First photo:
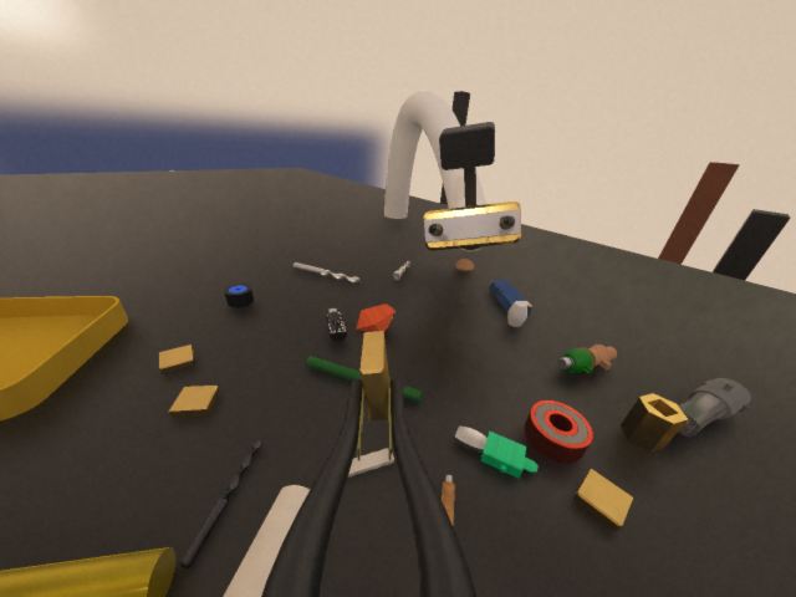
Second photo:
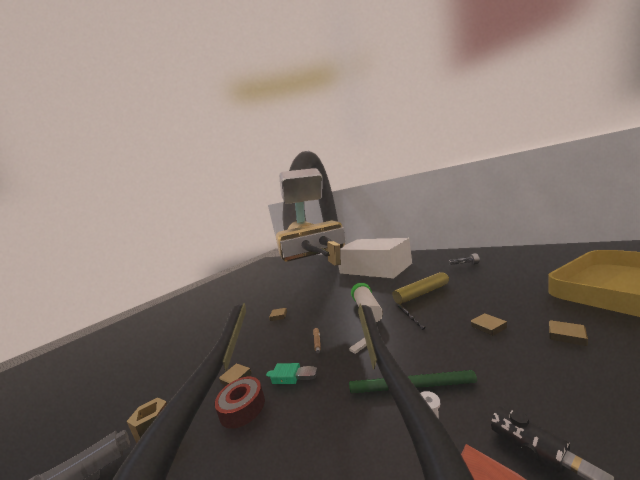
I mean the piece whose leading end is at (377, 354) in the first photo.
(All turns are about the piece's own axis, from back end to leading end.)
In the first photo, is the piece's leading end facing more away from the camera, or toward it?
Away

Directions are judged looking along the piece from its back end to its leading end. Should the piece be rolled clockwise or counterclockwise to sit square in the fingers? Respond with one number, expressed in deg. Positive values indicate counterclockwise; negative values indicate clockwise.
-7.0

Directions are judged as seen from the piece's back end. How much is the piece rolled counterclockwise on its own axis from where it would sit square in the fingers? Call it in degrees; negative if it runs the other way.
7.0
